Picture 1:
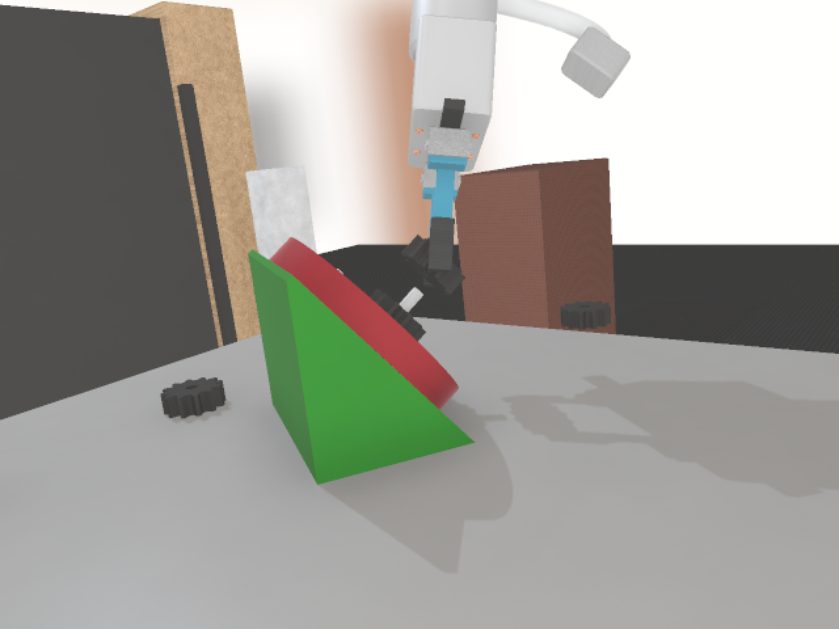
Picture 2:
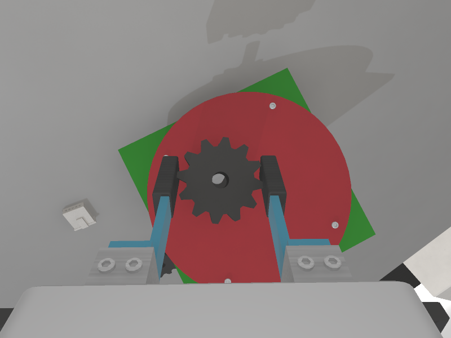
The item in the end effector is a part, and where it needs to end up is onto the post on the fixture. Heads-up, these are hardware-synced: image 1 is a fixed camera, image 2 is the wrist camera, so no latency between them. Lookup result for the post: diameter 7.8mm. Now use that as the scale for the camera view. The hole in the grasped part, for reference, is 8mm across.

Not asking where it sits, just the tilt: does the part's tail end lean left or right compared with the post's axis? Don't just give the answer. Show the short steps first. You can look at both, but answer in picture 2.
Leading end at (218, 181)
10 mm back along its center line: (220, 180)
If it were straight, that would be at (219, 180)
The difference has a component of 0.8 px right
At about 2.06 px/mm, that's 0.8 / 2.06 = 0.4 mm
Its tail end leans asin(0.4 / 10) = 2° that way, so its leading end points left
So: Right
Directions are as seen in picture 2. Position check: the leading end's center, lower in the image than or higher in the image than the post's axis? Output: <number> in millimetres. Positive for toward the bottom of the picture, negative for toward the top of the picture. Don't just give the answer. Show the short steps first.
Leading end at (218, 181), post at (217, 175)
Gap along the axis ≈ 10.8 mm
Pushed straight on, it lands at (218, 182)
Its miss has a component of 7.2 px toward the bottom of the picture
Scale that way ≈ 1.82 px/mm
Offset = 7.2 / 1.82 = 4.0 mm
So: 4.0
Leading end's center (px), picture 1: (425, 274)
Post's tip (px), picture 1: (418, 291)
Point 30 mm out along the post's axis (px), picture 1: (450, 256)
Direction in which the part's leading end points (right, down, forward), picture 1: [-0.66, 0.75, -0.08]
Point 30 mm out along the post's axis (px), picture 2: (218, 170)
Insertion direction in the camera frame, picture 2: [-0.04, 0.08, 1.00]
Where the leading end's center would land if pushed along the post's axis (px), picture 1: (414, 286)
